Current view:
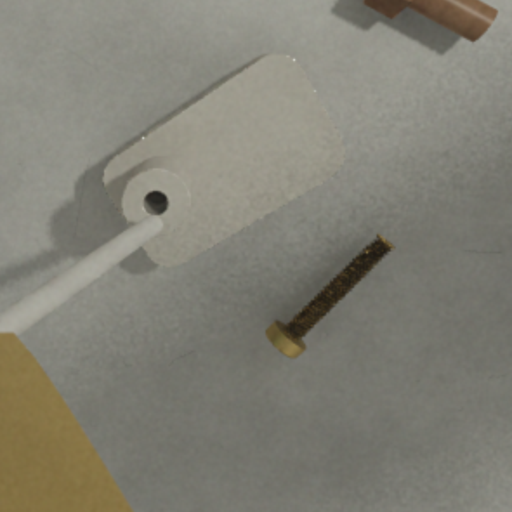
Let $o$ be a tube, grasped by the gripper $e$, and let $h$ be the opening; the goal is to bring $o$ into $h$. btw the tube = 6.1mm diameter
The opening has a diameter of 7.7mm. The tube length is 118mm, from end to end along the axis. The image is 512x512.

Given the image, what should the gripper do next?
Swing the tube's tail end 17° right, pivoting on its leading end. Shift the tube 4.4 mm toward the top of the picture. Then slide it straight in.
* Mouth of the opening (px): (155, 203)
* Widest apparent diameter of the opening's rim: 25 px
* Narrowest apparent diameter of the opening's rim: 24 px
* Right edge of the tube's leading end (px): (162, 226)
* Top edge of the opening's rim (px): (156, 191)
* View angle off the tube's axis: 25°
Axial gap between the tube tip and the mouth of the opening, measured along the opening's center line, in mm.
Unclear when looking along the axis: probably 0 to 20 mm. A look from the side would help.
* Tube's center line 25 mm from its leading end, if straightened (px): (147, 248)
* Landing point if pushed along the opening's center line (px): (154, 217)
